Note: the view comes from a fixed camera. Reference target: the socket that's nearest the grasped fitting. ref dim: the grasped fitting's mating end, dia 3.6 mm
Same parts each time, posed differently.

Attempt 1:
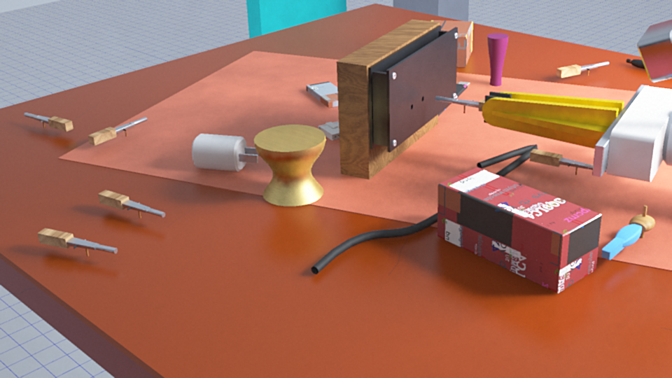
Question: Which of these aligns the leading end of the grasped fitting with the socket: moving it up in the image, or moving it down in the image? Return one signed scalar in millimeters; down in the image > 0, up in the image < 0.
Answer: 1.9

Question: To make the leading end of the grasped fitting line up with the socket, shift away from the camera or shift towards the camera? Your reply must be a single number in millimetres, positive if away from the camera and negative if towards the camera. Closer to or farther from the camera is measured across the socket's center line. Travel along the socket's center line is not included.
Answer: -5.8
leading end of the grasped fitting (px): [436, 98]

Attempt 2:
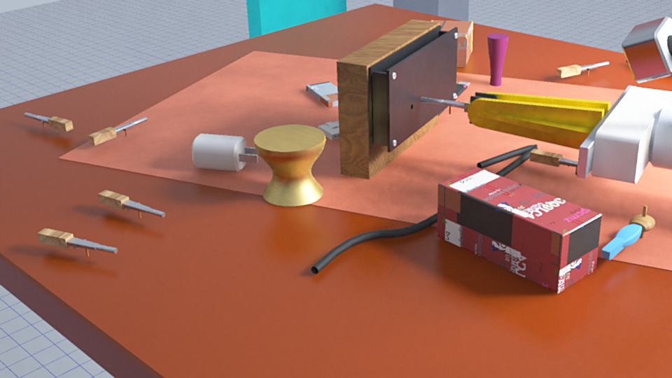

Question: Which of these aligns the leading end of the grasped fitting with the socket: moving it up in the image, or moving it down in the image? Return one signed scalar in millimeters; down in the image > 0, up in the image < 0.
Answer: -0.4

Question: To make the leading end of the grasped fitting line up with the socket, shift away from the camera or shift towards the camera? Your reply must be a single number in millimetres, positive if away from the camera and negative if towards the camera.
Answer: 6.1
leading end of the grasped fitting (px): [421, 99]

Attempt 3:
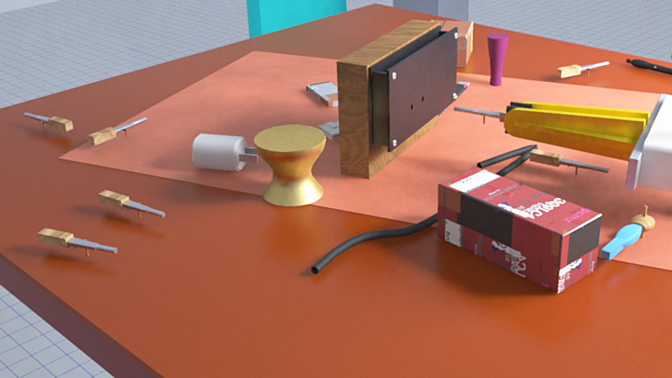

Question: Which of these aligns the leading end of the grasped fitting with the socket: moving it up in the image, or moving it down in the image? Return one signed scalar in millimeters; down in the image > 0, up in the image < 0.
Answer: -3.7

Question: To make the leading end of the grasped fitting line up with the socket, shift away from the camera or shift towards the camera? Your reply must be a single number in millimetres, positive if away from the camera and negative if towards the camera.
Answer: -0.3
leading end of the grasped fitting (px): [454, 108]
